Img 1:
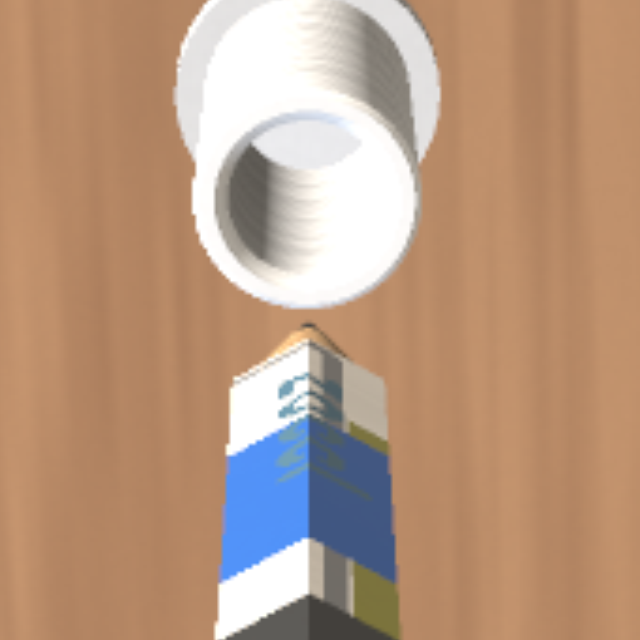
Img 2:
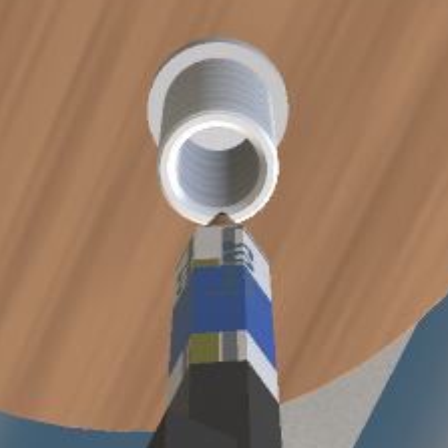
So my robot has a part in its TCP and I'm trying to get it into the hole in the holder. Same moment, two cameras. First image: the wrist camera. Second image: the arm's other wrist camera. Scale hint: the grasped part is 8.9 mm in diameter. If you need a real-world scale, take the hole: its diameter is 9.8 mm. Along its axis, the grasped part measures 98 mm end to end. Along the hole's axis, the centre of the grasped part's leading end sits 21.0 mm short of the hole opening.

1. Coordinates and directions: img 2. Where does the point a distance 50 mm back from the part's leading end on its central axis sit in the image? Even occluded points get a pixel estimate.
x=222, y=414
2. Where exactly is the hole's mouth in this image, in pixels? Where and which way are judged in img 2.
x=217, y=169
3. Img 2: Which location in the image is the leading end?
x=222, y=215
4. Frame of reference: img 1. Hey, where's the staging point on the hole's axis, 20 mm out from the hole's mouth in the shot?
x=307, y=301
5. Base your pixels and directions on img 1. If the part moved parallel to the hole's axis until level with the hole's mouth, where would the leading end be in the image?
x=308, y=222
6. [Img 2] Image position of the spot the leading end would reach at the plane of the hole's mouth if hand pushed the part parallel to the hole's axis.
x=221, y=159
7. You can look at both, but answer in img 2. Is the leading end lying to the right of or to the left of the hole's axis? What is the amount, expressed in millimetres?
Right, 0.5 mm
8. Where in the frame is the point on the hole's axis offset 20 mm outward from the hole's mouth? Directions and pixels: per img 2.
x=217, y=224
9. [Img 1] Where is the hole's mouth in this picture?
x=307, y=201
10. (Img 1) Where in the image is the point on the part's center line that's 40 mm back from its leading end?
x=308, y=611
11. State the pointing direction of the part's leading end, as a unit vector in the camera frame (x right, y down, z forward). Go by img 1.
[0.00, -0.32, 0.95]
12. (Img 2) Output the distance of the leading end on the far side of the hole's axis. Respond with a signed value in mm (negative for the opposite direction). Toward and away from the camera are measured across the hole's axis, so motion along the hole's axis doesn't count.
-1.2
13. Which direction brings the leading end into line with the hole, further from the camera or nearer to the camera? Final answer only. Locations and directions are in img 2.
Further
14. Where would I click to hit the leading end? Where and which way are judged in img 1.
x=308, y=330
